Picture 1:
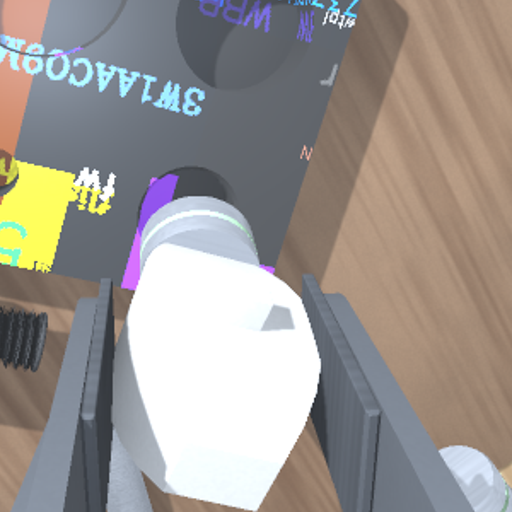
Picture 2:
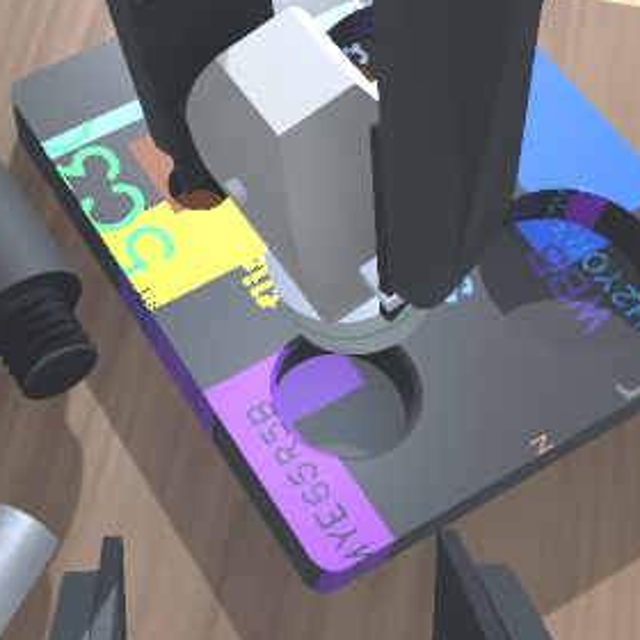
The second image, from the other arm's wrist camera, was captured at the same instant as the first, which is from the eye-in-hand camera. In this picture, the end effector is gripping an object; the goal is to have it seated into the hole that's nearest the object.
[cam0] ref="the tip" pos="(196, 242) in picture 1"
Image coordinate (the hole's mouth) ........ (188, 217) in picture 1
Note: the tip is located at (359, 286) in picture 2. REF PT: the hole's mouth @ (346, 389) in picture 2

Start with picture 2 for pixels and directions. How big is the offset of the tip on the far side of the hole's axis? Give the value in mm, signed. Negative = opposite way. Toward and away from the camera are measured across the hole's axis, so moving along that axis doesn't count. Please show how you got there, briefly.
Picture 2: tip at (359, 286), hole at (346, 389)
Picture 1: tip at (196, 242), hole at (188, 217)
Let g be the gap along the axis, d the offset away from picture 2's camera, and s the offset to the right in picture 2
s ≈ -2.9 mm
In picture 2 it looks 16.2 mm out along the axis: 0.44 g + 0.9 d + 0.01 s = 16.2
In picture 1 it looks 5.2 mm out along the axis: 0.36 g - 0.92 d + 0.17 s = 5.2
Solving: g = 27.5 mm, d = 4.6 mm
Answer: +4.6
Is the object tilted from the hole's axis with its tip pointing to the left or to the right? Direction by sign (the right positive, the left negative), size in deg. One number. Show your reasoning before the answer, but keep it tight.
Tip at (359, 286)
50 mm back along its center line: (299, 114)
If it were straight, that would be at (419, 80)
The difference has a component of 104.3 px to the left
At about 8.3 px/mm, that's 104.3 / 8.3 = 12.6 mm
Its rear end leans asin(12.6 / 50) = 15° that way, so its tip points to the right
Answer: +15
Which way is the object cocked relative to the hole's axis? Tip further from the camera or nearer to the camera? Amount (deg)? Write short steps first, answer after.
Tip at (359, 286)
50 mm back along its center line: (299, 114)
If it were straight, that would be at (419, 80)
The difference has a component of 51.6 px nearer to the camera
At about 6.59 px/mm, that's 51.6 / 6.59 = 7.8 mm
Its rear end leans asin(7.8 / 50) = 9° that way, so its tip points further from the camera
Answer: further, 9 deg
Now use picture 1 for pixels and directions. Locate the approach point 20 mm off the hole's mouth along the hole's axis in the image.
(208, 242)
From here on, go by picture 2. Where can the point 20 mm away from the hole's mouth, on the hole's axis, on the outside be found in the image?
(362, 337)
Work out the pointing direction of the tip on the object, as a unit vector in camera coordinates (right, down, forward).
[0.29, 0.37, 0.88]
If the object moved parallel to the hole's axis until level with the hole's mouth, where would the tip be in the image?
(337, 363)
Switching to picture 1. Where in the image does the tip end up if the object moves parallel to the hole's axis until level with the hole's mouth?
(171, 207)
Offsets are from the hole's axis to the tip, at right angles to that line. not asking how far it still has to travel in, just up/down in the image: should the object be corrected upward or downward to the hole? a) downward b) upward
a
